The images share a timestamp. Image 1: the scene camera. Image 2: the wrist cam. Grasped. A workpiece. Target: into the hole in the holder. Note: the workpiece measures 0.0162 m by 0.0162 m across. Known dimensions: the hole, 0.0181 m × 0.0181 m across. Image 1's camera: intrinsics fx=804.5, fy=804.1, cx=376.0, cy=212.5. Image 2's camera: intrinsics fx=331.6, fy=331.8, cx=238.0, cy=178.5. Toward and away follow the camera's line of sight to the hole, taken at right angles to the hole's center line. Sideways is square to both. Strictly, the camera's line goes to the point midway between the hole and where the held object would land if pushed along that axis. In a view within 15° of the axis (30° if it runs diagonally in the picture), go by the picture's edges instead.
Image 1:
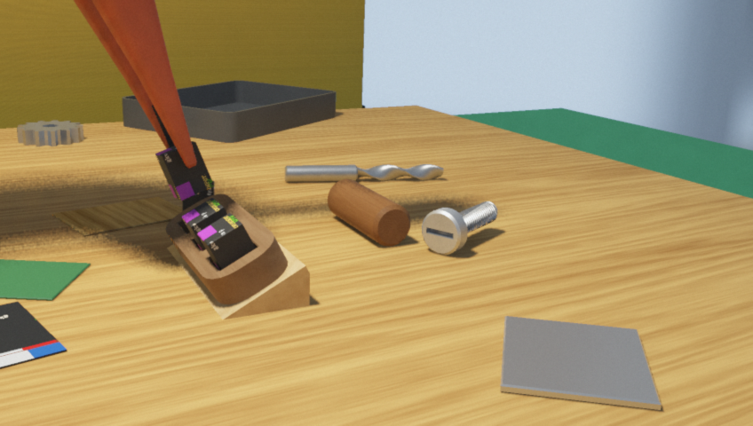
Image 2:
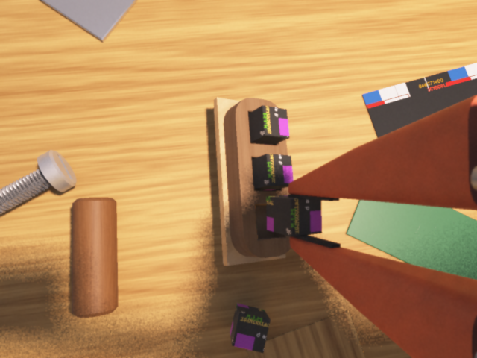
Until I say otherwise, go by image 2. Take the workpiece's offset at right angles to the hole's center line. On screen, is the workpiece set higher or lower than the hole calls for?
higher

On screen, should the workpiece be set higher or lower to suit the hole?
lower

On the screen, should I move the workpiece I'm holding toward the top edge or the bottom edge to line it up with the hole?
bottom

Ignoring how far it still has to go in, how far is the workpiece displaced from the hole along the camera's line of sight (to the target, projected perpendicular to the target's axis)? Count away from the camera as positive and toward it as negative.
-4 mm

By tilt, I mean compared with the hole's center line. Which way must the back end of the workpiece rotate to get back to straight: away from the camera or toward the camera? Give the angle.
Away from the camera, 8°

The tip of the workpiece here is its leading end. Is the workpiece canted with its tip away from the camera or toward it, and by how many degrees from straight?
Tip away from the camera, 8°

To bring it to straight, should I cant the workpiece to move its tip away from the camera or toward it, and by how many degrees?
Tip toward the camera, 8°

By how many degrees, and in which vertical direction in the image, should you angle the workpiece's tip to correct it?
9° down

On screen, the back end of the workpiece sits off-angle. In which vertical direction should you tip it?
Up

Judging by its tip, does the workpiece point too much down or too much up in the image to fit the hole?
up
